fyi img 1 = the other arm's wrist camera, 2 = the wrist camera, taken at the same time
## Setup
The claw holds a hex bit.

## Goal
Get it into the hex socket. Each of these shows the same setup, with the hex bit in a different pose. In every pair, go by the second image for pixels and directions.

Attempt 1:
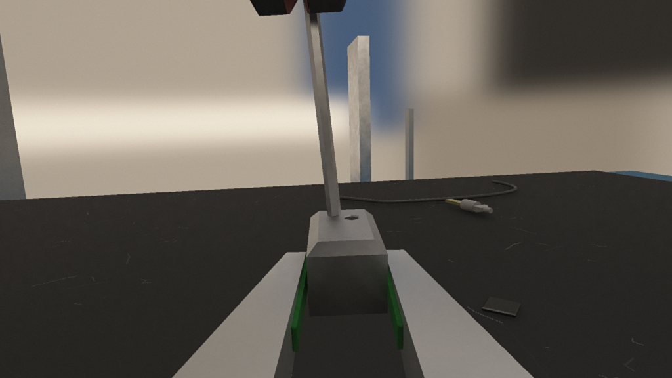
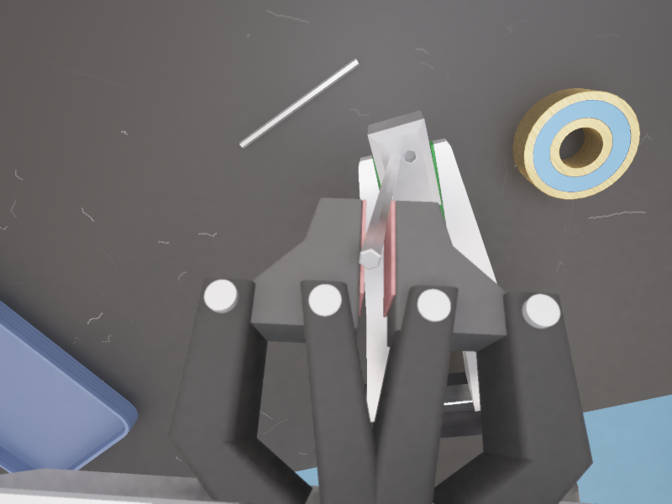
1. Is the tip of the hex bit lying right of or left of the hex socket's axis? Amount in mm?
4.2 mm left
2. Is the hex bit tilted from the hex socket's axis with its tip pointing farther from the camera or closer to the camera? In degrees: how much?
4.7° farther

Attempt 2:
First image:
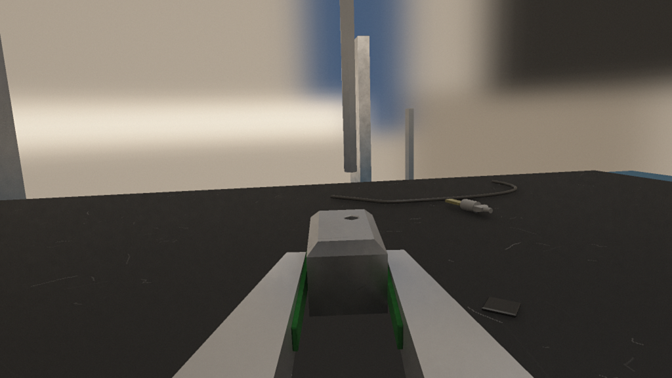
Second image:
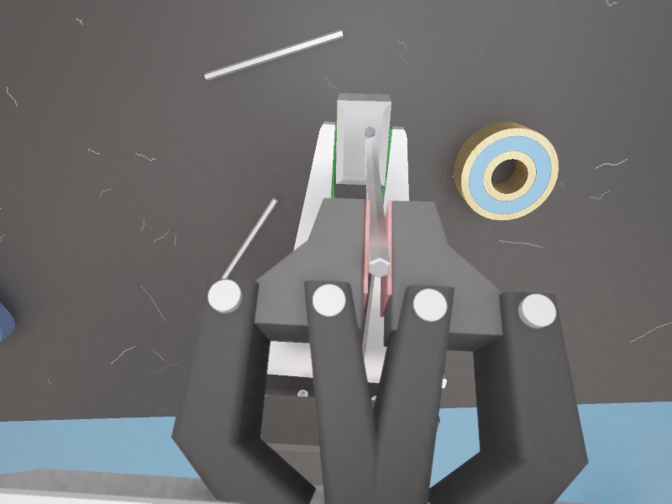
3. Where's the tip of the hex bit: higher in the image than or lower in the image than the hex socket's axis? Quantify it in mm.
0.0 mm
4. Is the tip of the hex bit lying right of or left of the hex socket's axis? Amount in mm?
0.0 mm
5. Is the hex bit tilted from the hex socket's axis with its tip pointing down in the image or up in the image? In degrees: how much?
0.0°

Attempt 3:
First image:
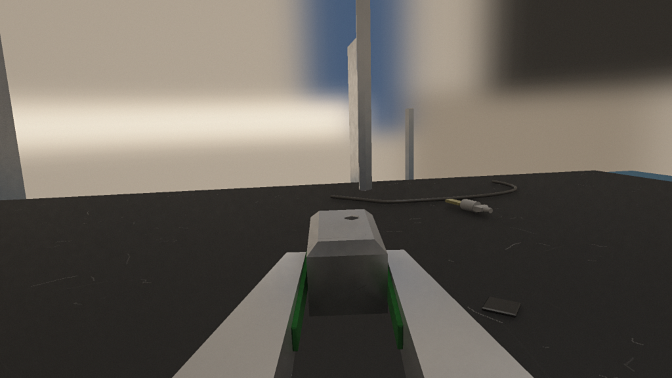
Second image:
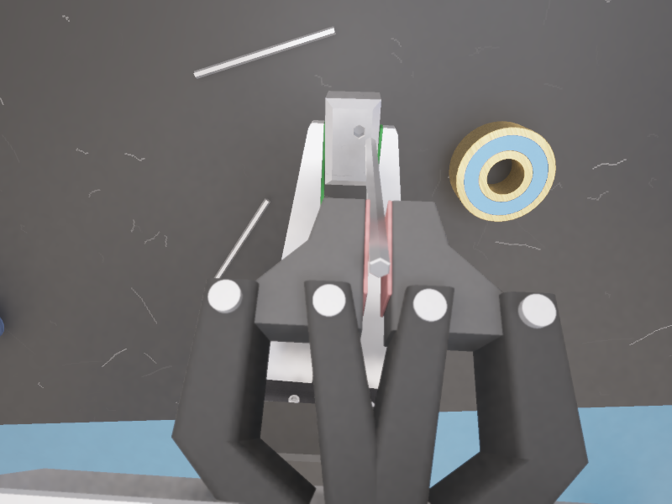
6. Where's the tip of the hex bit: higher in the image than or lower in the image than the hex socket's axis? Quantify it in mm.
1.3 mm lower
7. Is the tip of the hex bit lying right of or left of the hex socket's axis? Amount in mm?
3.4 mm right
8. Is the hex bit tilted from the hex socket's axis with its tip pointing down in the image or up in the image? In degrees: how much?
0.0°

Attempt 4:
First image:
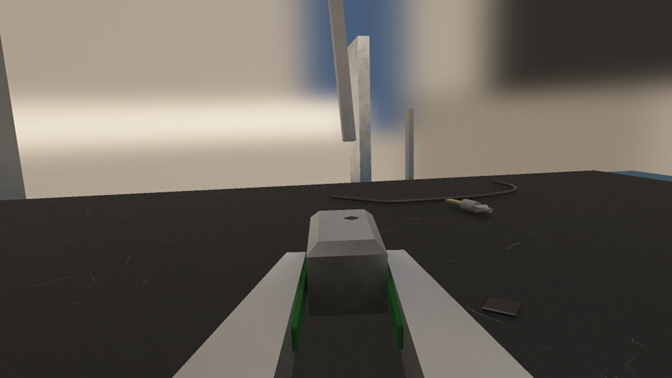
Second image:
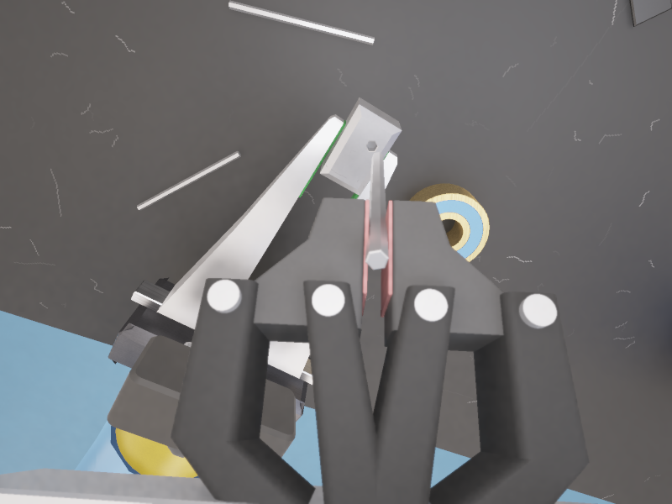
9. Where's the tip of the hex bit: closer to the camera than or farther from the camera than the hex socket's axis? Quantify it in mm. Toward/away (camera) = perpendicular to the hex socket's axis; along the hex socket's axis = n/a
1.8 mm closer
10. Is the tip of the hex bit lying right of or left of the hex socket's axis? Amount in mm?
1.4 mm right
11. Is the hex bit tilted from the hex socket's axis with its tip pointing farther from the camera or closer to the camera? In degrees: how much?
4.9° farther
